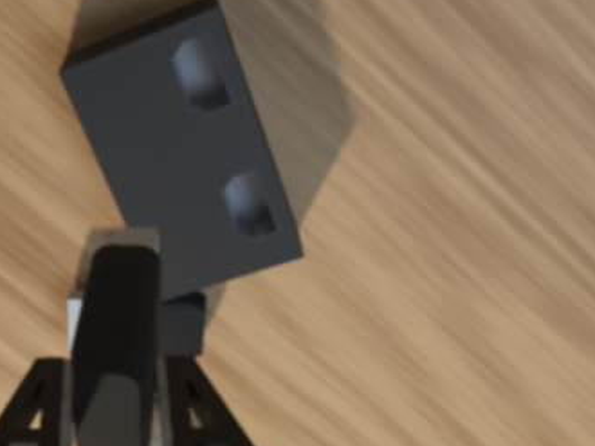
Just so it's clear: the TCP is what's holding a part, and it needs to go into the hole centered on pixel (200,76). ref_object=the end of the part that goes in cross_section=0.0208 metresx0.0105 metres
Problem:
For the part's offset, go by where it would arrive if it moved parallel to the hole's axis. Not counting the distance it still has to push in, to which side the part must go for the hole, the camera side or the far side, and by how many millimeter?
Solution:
To the camera side, 14.6 mm.

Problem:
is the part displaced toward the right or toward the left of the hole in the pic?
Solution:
toward the left

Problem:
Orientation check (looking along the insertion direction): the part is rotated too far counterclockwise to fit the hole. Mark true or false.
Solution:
False

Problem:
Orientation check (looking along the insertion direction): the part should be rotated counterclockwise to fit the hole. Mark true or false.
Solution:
True

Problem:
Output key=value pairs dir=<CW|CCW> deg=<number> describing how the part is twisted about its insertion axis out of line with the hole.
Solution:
dir=CW deg=22

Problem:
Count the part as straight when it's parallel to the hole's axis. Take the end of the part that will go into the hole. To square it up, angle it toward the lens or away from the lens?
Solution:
Away from the lens

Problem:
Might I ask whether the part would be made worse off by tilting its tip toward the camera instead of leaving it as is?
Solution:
Yes

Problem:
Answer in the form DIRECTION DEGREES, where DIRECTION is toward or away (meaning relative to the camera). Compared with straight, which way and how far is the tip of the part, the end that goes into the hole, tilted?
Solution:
toward 3
